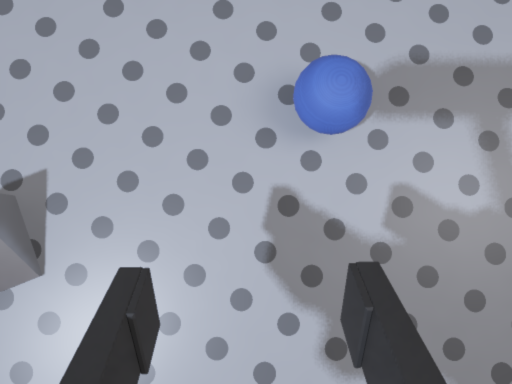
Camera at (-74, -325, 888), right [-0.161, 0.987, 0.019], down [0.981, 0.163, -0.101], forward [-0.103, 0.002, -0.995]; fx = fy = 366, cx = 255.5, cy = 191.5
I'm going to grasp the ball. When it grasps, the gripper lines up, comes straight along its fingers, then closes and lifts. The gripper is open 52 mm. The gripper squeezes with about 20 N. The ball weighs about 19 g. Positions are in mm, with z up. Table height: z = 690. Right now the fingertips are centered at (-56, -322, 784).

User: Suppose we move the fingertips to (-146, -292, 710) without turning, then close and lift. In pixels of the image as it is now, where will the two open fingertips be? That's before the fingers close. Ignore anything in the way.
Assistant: (285, 97) and (387, 95)

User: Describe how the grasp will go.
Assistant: It's held firmly, and lifts cleanly.

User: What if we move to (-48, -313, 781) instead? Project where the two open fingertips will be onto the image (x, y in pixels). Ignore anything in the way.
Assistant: (184, 328) and (368, 323)

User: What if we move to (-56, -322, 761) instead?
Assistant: (173, 283) and (325, 280)

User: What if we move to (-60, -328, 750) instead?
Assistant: (164, 264) and (304, 261)

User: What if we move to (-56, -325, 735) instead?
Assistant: (178, 273) and (305, 270)
